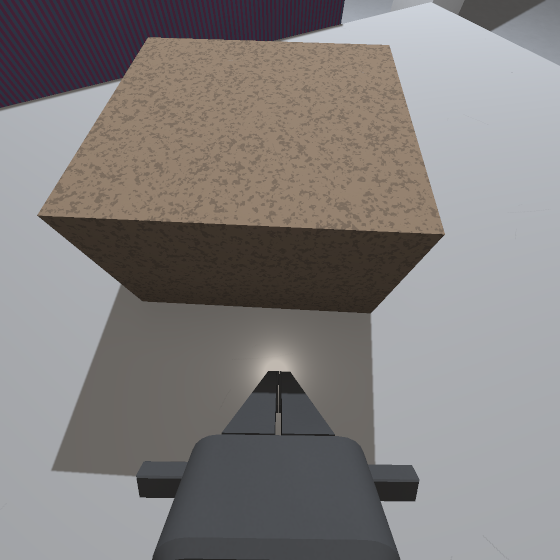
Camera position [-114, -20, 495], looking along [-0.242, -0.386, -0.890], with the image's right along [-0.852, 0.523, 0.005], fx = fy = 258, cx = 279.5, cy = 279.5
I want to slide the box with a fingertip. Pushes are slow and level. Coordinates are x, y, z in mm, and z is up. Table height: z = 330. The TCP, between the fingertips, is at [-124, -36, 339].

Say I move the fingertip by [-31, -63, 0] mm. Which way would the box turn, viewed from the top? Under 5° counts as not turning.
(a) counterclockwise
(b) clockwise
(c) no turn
c
